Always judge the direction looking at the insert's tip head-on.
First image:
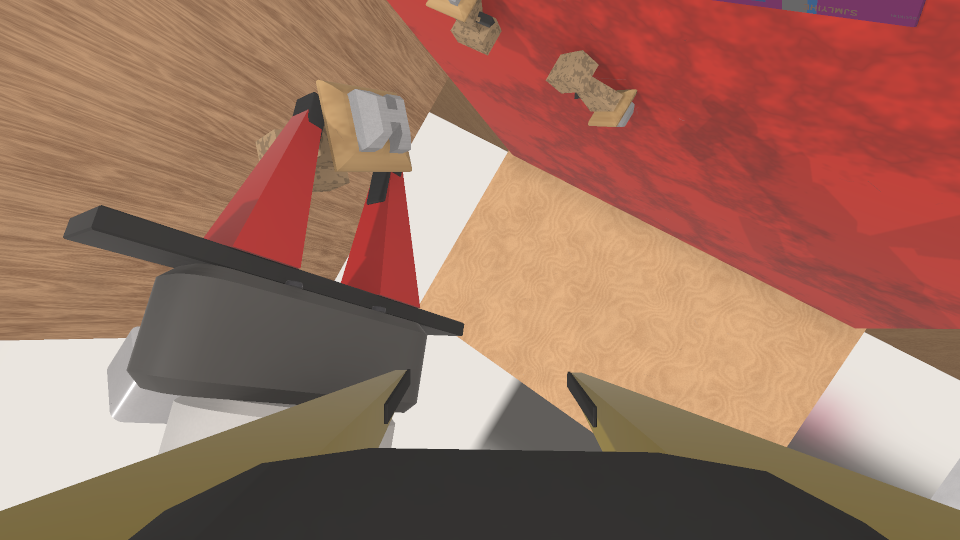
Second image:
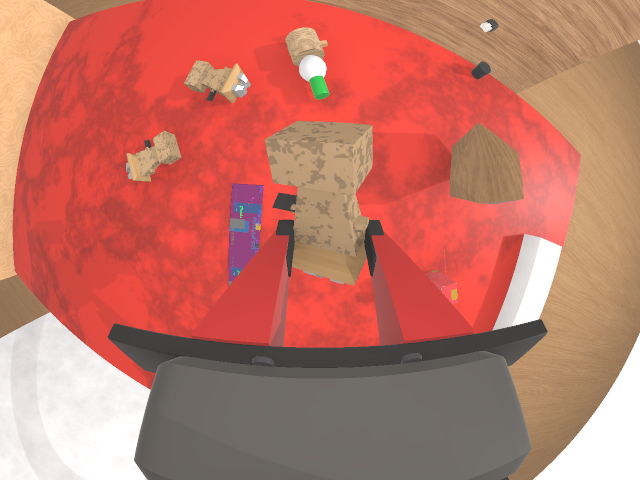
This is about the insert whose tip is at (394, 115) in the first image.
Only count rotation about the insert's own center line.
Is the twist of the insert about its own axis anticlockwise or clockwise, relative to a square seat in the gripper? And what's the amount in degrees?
25° anticlockwise
